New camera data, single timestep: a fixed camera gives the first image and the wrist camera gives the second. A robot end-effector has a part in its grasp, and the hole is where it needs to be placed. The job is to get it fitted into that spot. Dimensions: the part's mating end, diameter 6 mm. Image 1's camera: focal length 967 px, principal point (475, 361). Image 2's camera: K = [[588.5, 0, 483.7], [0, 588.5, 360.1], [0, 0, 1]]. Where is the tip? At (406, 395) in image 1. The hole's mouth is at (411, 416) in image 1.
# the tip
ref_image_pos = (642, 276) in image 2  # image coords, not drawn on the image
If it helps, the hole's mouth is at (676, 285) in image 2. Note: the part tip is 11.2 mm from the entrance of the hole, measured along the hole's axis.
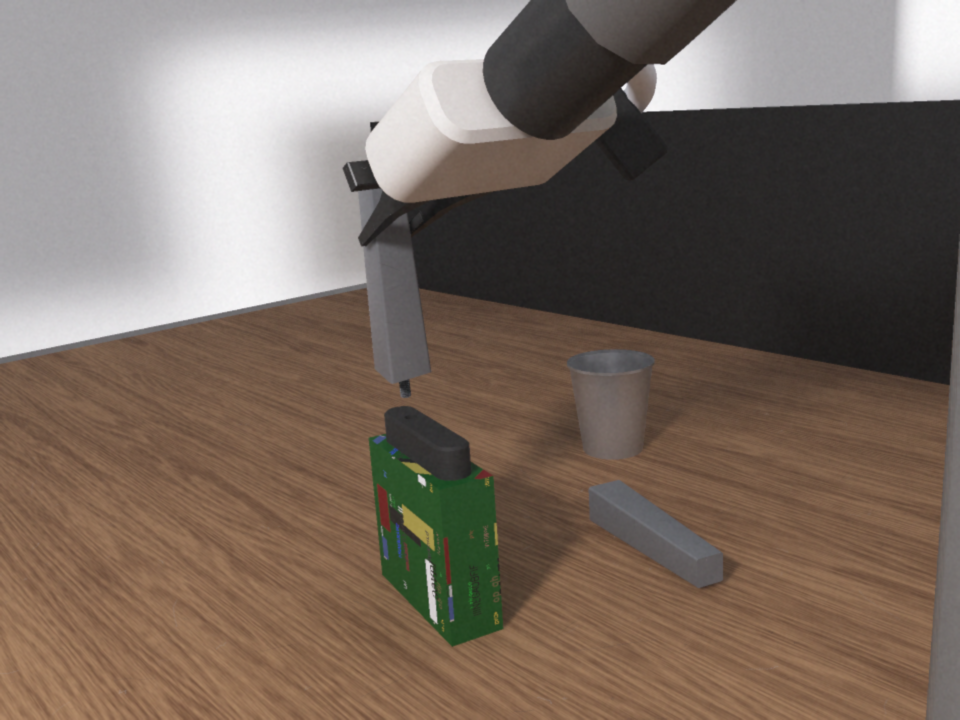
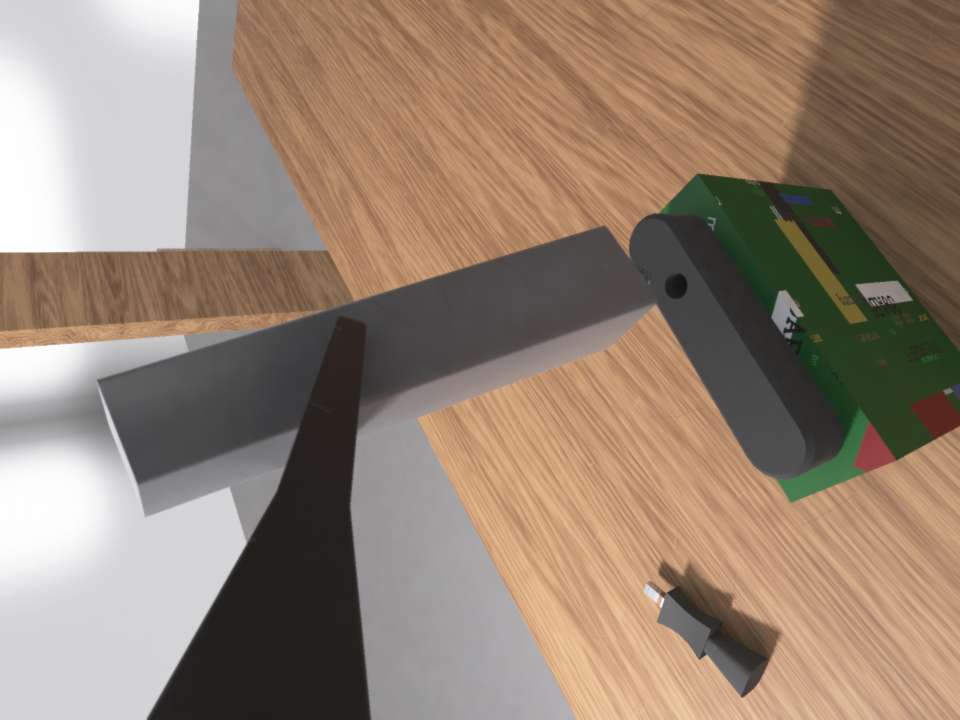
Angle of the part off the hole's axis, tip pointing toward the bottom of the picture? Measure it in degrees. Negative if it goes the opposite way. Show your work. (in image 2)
Tip at (642, 276)
50 mm back along its center line: (501, 324)
If it were straight, that would be at (495, 283)
The difference has a component of 40.7 px toward the bottom of the picture
At about 4.56 px/mm, that's 40.7 / 4.56 = 8.9 mm
Its back end leans asin(8.9 / 50) = 10° that way, so its tip points toward the top of the picture
=> -10

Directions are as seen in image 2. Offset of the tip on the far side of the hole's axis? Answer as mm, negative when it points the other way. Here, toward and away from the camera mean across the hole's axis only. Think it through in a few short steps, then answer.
Image 2: tip at (642, 276), hole at (676, 285)
Image 1: tip at (406, 395), hole at (411, 416)
Let g be the gap along the axis, d the offset away from image 2's camera, and s the offset downward in image 2
s ≈ -3.0 mm
In image 2 it looks 8.5 mm out along the axis: 0.58 g + 0.81 d + 0.01 s = 8.5
In image 1 it looks 11.7 mm out along the axis: 0.95 g + 0.06 d - 0.31 s = 11.7
Solving: g = 11.2 mm, d = 2.5 mm
=> 2.5
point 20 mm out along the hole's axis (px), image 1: (408, 381)
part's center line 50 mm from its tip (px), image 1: (395, 310)
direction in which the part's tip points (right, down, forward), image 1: [0.08, 0.90, 0.43]
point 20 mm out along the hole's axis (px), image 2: (628, 289)
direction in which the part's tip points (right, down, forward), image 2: [0.78, -0.29, 0.56]
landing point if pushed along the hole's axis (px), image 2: (668, 275)
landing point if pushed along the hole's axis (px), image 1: (407, 415)

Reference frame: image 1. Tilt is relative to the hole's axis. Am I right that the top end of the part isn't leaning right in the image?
Yes

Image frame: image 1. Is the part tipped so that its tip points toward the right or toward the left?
Its tip points toward the right.
